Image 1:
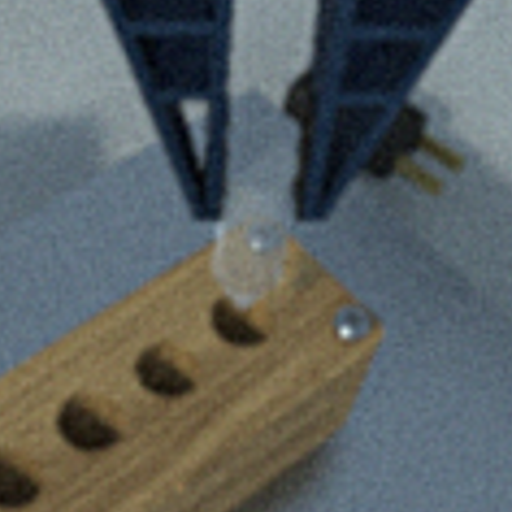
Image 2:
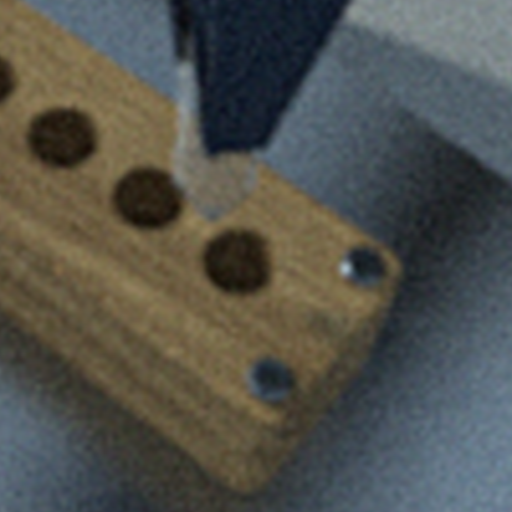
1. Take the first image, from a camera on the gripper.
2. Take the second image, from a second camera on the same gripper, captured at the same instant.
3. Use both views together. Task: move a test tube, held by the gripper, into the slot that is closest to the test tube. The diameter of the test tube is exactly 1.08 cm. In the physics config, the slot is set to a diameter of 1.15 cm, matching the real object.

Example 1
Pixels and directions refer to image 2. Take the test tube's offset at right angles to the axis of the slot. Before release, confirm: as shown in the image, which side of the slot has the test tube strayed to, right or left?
Left
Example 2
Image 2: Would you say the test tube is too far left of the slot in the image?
Yes
